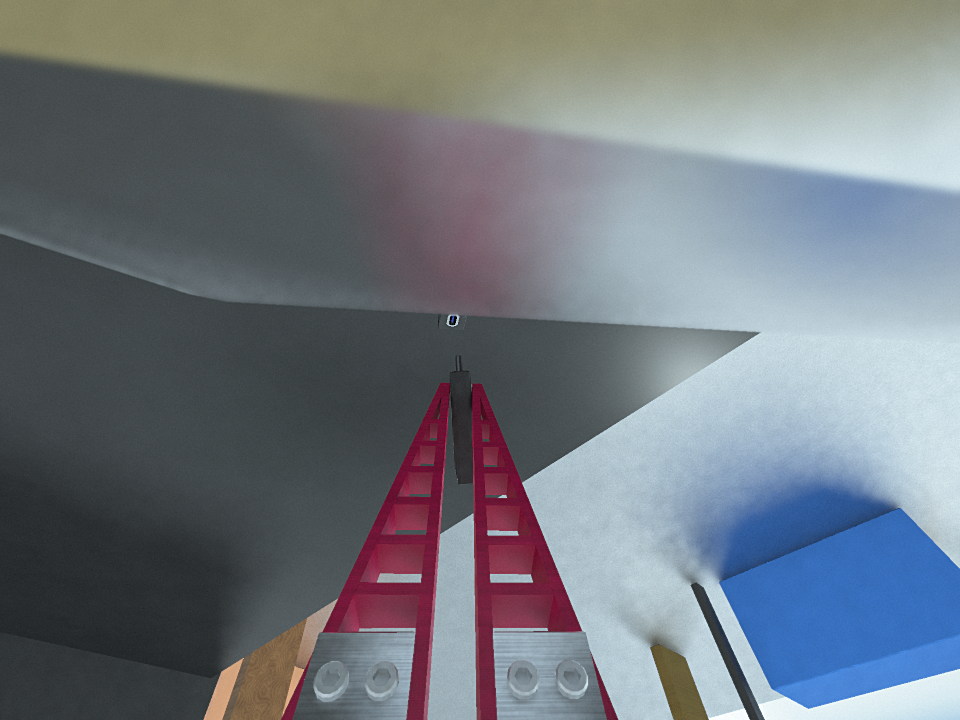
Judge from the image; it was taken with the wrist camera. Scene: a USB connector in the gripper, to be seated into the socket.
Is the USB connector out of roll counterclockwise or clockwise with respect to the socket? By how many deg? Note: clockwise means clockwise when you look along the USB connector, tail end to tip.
7 degrees counterclockwise
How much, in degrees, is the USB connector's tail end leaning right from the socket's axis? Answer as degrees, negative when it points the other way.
4
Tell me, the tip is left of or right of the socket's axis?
right
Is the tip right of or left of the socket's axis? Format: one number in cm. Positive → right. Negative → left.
0.25
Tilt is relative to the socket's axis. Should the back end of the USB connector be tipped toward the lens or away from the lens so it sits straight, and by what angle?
Toward the lens, 9°
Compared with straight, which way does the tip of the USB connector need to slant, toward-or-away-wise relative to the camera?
Away from the camera
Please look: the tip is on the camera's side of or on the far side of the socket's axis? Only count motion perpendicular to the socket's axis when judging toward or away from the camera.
camera's side
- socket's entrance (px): [452, 320]
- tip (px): [458, 358]
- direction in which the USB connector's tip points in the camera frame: [-0.07, -0.97, 0.24]
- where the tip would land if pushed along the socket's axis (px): [458, 306]
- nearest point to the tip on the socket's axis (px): [452, 369]
